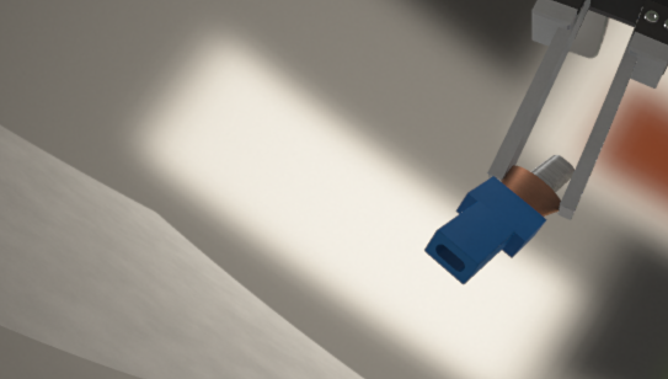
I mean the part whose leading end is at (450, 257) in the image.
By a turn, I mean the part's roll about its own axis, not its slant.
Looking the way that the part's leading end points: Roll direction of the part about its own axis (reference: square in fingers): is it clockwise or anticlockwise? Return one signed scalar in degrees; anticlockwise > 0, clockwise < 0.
14

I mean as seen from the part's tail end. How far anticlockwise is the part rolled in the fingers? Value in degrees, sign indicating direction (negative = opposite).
14
